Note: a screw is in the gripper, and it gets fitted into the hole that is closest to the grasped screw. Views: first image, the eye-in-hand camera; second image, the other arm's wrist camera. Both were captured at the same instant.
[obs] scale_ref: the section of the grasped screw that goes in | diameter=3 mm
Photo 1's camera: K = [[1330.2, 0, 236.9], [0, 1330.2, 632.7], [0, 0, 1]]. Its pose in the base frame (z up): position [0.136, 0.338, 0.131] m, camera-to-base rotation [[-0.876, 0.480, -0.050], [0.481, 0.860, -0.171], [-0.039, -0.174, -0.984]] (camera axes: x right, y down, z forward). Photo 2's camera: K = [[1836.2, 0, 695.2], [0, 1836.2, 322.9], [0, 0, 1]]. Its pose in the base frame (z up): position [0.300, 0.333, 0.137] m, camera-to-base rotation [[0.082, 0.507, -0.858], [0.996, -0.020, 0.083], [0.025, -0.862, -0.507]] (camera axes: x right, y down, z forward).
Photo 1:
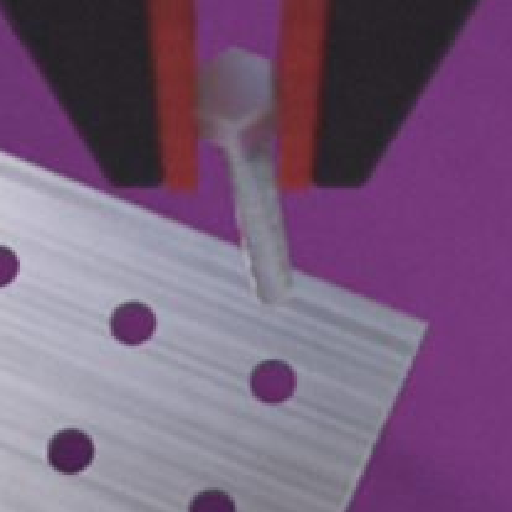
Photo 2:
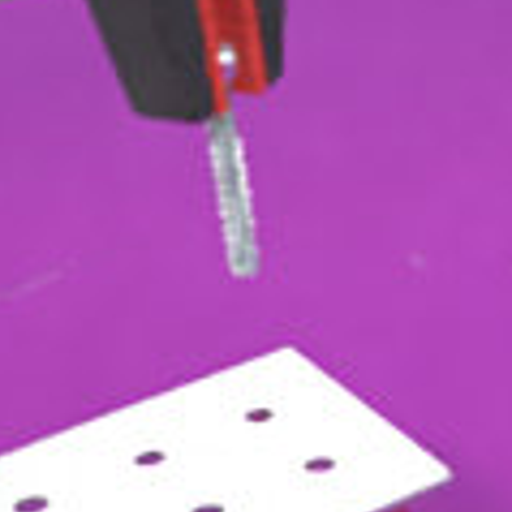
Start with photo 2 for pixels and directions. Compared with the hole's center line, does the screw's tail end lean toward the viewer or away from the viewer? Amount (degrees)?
Toward, 3°
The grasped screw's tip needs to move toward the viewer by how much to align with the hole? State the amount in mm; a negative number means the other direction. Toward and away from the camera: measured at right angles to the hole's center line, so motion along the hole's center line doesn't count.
0.2
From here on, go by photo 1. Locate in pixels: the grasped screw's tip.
(274, 290)
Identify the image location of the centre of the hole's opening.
(273, 381)
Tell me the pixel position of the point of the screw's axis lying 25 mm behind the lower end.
(237, 104)
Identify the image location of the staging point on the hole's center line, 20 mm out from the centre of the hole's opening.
(269, 285)
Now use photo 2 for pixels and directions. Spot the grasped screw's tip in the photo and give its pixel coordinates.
(245, 269)
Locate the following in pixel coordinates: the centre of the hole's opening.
(259, 415)
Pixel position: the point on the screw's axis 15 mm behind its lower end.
(225, 151)
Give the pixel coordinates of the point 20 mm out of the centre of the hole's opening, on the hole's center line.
(242, 265)
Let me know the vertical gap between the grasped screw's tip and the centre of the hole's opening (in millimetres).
19.3 mm
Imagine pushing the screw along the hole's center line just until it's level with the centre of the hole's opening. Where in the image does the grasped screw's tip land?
(261, 414)
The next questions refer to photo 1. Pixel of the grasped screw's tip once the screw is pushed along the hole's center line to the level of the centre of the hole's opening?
(276, 382)
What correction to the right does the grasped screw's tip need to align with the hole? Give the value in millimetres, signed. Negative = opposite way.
-0.3
